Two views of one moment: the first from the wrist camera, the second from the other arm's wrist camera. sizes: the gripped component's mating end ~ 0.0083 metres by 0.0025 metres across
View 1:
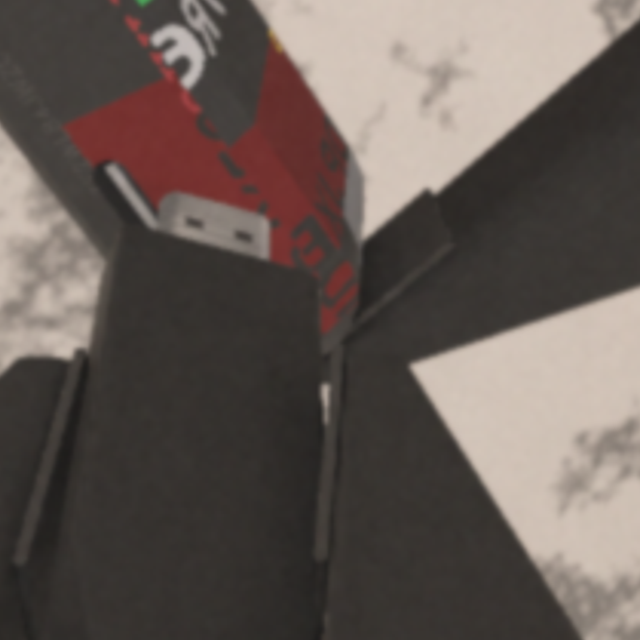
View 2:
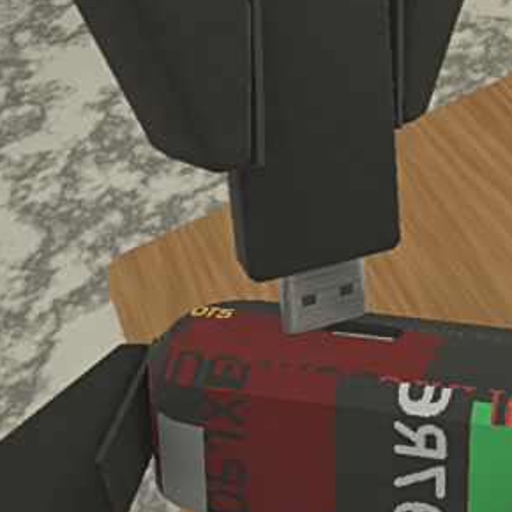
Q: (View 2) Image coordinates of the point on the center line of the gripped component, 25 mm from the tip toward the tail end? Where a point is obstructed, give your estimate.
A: [305, 70]
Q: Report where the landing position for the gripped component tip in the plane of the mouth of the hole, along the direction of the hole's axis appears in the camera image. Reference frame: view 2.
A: [326, 363]
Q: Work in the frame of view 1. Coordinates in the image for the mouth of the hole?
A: [131, 204]
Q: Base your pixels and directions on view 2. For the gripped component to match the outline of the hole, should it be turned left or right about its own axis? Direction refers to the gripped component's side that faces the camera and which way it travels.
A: Left
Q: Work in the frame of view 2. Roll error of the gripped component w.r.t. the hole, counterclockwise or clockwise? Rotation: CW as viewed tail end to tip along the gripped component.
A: Counterclockwise
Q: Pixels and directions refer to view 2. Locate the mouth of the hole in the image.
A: [362, 329]
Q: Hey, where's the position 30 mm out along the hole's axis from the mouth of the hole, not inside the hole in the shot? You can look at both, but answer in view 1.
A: [47, 506]
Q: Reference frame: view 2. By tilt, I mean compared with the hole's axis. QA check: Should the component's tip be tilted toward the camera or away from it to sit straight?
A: The tip should be tilted 4° toward the camera.
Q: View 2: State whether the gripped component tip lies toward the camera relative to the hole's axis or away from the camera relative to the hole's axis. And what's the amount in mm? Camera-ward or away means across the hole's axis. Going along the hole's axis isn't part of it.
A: Toward, 6.6 mm
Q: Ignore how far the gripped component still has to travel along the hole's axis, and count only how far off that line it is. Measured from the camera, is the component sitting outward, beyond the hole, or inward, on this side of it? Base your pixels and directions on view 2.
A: Inward
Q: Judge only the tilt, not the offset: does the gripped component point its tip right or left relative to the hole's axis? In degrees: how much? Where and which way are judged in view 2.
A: Right, 3°
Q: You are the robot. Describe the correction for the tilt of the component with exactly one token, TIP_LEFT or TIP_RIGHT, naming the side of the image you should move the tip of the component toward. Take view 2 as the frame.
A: TIP_LEFT
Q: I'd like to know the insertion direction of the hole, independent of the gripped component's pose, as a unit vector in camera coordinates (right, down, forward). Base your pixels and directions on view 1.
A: [0.00, -0.46, 0.89]
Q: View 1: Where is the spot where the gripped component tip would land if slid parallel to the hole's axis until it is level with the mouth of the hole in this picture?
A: [222, 178]
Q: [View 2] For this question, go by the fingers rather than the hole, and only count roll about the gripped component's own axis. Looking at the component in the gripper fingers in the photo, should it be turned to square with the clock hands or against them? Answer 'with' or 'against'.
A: against
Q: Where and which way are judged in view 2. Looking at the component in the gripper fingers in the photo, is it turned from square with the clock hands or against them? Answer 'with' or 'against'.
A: with
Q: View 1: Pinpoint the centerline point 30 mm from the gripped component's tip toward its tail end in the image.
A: [194, 533]
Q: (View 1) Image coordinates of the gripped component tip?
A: [215, 215]
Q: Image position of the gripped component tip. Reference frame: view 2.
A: [325, 320]
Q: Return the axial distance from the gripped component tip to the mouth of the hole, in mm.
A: 4.6 mm
